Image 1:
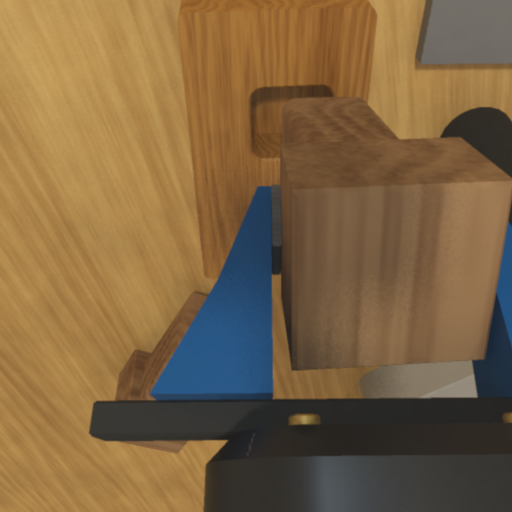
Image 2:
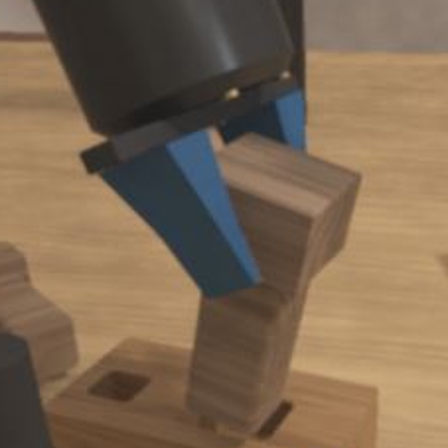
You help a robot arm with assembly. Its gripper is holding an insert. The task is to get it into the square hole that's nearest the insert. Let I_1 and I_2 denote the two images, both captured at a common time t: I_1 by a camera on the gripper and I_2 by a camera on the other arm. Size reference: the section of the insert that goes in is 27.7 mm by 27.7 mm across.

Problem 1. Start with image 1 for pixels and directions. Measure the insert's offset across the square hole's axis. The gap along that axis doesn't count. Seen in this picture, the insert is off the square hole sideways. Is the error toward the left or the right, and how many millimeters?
Toward the right, 9.3 mm
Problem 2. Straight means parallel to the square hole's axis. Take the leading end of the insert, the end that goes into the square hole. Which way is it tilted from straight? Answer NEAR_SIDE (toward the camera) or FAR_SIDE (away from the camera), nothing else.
FAR_SIDE
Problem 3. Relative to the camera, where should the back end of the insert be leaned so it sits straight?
Away from the camera
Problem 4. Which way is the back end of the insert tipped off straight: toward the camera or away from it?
The back end is tipped toward the camera.
